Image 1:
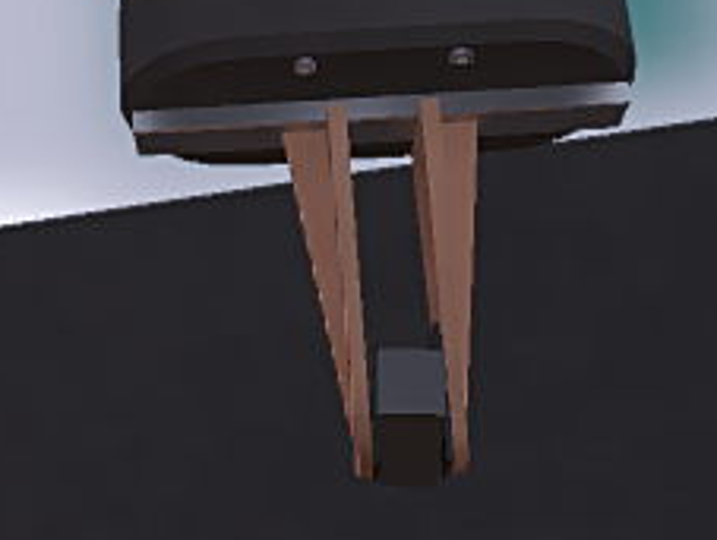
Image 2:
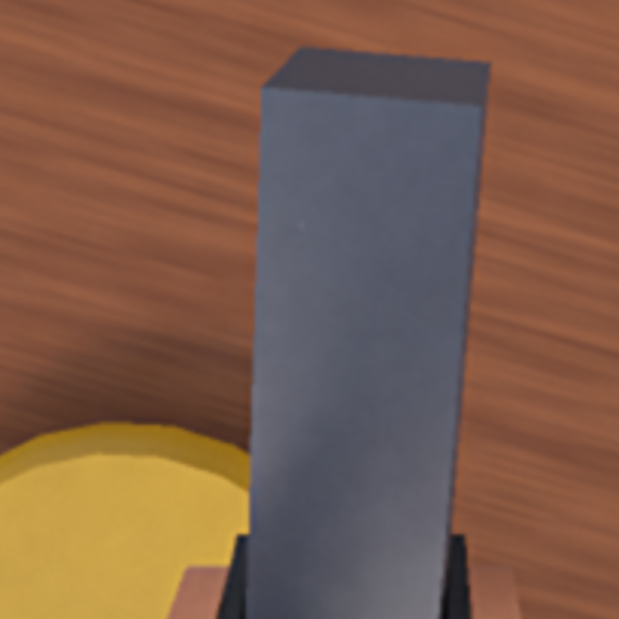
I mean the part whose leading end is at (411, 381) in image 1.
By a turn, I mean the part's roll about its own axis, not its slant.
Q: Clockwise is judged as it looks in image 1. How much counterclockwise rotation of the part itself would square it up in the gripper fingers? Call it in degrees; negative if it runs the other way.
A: +6
